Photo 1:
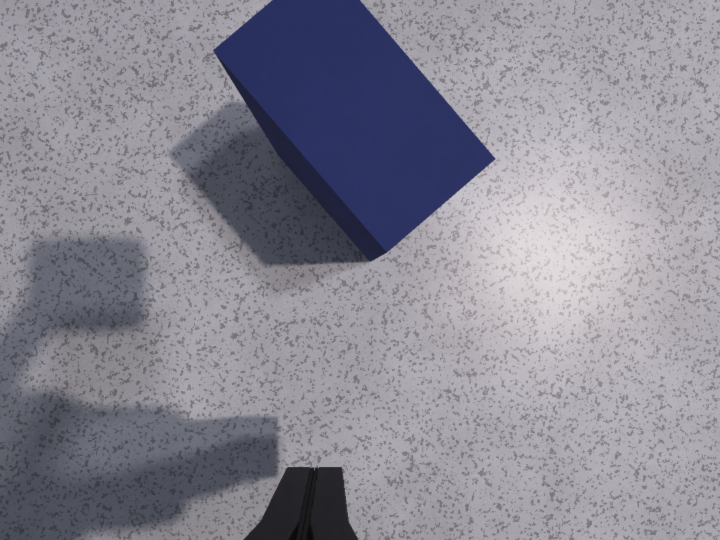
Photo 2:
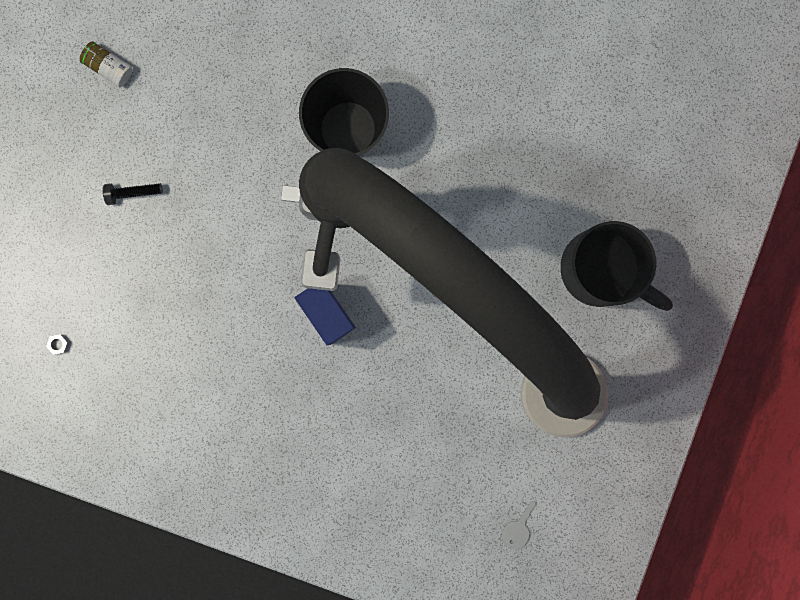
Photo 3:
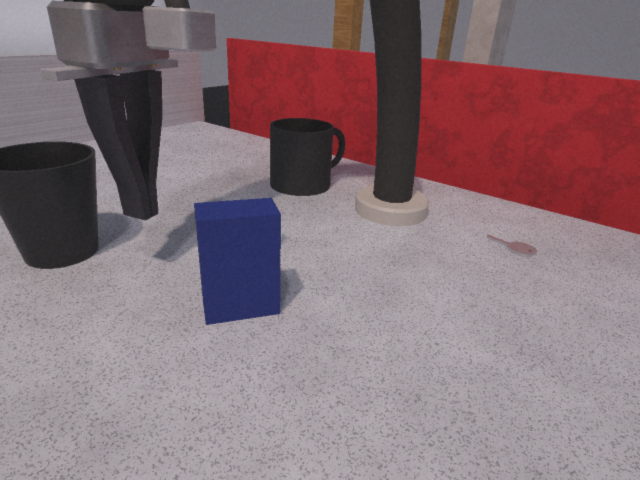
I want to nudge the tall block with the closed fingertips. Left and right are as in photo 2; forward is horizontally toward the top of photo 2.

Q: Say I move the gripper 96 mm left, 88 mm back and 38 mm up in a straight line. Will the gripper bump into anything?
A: No
